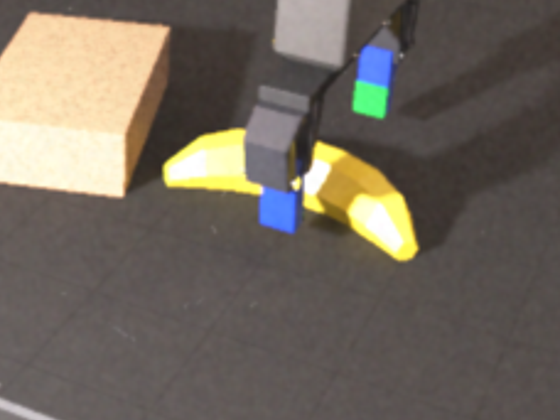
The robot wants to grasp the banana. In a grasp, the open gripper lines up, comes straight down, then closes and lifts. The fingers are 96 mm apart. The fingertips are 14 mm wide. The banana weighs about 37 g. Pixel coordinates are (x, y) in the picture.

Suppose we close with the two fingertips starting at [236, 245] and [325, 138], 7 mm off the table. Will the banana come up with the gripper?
Yes
